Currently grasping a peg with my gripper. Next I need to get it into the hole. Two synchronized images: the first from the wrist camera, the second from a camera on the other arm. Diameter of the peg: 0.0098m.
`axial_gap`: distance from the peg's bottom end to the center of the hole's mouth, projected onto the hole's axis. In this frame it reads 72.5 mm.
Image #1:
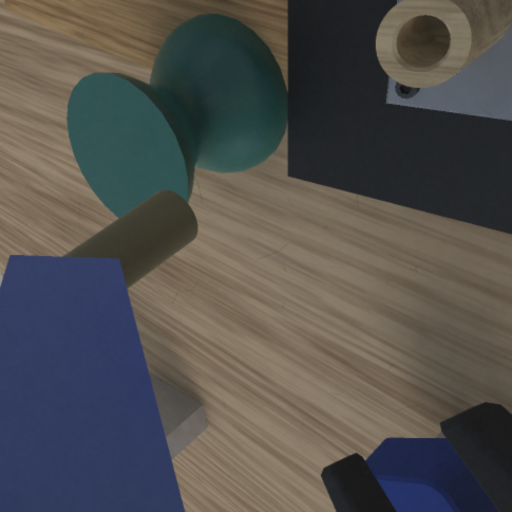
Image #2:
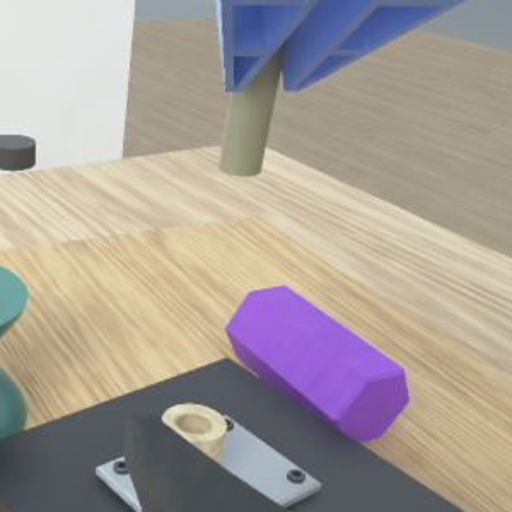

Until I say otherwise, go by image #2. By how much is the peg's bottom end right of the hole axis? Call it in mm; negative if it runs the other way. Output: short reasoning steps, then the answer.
Tip at (239, 169), hole at (194, 422)
Gap along the axis ≈ 72.5 mm
Pushed straight in, it lands at (194, 422)
Its miss has a component of 0.1 px right
Scale that way ≈ 3.51 px/mm
Offset = 0.1 / 3.51 = 0.0 mm
Answer: 0.0
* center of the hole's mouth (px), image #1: (420, 43)
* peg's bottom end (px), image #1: (174, 217)
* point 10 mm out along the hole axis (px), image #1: (392, 62)
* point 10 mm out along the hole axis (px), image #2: (199, 393)
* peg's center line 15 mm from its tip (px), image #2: (252, 100)
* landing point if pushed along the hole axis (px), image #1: (420, 43)
